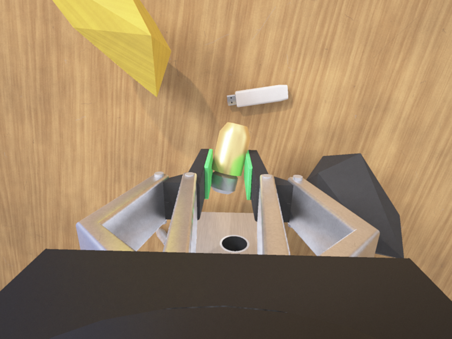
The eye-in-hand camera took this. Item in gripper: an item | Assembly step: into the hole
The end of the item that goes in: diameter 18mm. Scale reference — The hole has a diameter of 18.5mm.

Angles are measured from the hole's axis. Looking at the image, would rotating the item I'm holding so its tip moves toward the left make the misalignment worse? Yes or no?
Yes
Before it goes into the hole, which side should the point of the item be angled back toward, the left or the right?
It should be angled back toward the right.
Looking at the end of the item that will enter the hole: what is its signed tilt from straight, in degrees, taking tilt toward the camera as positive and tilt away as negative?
12°
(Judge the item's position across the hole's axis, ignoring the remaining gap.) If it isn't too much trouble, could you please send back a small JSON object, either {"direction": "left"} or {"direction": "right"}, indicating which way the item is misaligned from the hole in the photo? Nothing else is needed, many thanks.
{"direction": "left"}
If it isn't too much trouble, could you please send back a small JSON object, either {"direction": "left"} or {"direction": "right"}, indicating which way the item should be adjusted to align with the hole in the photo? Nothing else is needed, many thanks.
{"direction": "right"}
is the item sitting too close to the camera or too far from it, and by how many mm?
too far from the camera, 5.1 mm
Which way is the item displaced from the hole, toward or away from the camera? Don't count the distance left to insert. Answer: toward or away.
away
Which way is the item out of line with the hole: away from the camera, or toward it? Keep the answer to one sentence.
It is out of line away from the camera.
